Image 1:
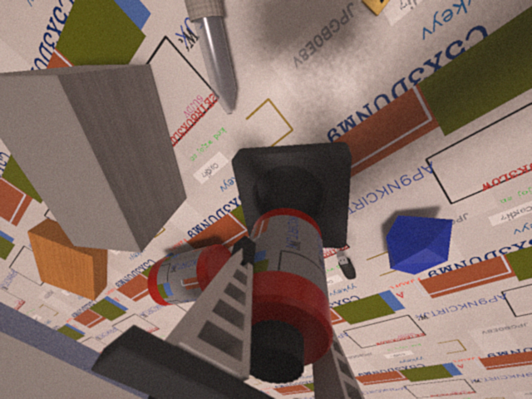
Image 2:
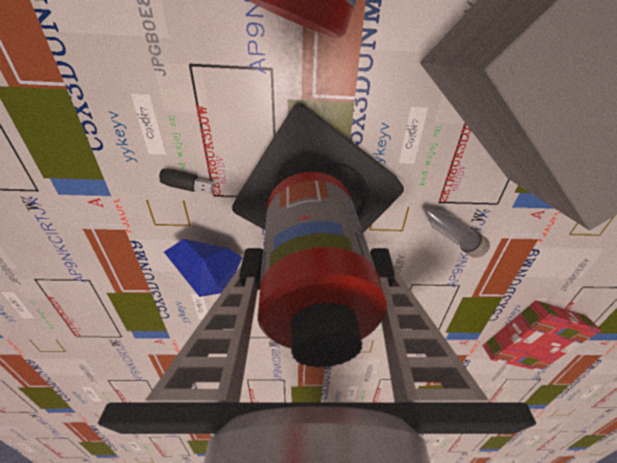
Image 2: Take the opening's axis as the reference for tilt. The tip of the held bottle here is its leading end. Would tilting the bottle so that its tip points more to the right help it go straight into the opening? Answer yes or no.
yes

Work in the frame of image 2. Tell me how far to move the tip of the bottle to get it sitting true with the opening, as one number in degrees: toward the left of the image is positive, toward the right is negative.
-3.2°

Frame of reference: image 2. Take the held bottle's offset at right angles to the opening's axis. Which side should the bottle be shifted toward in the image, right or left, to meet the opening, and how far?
Right, 12.2 mm

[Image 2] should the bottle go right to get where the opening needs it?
yes

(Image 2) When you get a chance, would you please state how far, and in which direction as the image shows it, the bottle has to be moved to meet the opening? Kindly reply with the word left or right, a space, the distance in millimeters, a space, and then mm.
right 12.2 mm

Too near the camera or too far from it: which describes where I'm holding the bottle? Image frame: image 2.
Too near the camera.

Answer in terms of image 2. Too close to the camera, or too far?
Too close.

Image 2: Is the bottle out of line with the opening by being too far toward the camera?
Yes

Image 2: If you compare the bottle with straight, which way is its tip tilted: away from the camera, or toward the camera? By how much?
Toward the camera, 6.4 degrees

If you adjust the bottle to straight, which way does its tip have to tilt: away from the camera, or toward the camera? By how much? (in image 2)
Away from the camera, 6.4 degrees
